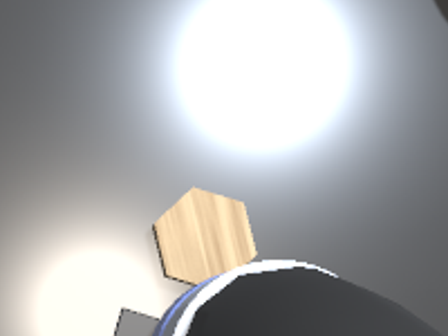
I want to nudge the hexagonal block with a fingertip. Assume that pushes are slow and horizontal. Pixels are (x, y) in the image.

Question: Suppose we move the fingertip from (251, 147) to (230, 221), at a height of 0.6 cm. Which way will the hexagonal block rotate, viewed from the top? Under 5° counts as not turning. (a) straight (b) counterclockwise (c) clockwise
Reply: c
